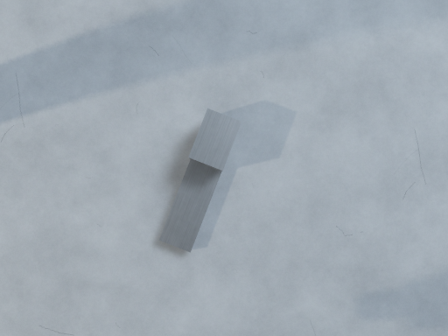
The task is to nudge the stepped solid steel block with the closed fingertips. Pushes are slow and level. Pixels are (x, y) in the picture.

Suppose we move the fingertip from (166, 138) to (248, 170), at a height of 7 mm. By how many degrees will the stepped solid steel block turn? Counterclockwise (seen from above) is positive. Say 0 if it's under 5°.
-59
